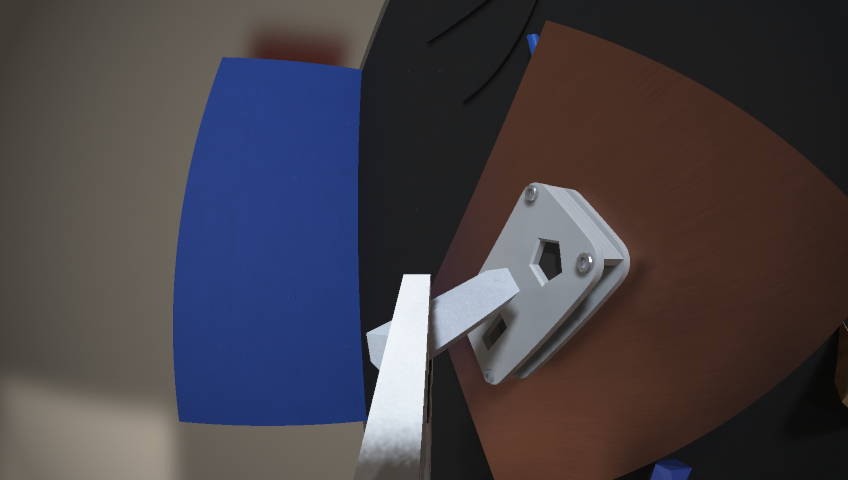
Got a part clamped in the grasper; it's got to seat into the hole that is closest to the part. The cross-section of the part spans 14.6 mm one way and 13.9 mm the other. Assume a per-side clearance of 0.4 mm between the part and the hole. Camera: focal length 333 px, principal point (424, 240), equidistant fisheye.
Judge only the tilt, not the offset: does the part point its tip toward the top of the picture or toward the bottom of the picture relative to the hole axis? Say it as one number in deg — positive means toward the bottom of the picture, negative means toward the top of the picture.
-17
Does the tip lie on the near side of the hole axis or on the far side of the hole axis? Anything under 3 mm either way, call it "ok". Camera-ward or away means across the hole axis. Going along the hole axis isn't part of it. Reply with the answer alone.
Far side
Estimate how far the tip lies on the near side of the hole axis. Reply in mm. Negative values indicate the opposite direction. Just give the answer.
-10
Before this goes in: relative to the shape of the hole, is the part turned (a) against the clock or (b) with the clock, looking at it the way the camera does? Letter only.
a
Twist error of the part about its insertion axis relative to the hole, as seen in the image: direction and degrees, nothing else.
counterclockwise 13°
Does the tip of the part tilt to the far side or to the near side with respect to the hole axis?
Far side
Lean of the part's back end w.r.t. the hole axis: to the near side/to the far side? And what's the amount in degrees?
22° to the near side
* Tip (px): (500, 285)
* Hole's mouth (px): (545, 260)
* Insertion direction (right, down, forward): [0.92, 0.04, 0.38]
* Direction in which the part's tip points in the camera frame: [0.68, -0.23, 0.69]
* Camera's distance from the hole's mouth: 11.9 cm
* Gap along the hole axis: 12 mm
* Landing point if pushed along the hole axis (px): (527, 284)
